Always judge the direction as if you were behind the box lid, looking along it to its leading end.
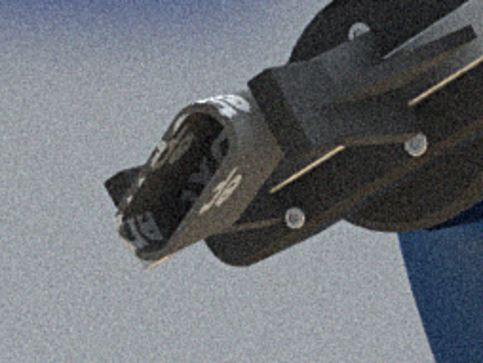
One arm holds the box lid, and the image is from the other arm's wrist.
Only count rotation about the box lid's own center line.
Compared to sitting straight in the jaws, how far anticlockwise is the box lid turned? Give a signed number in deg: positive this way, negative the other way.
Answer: -21
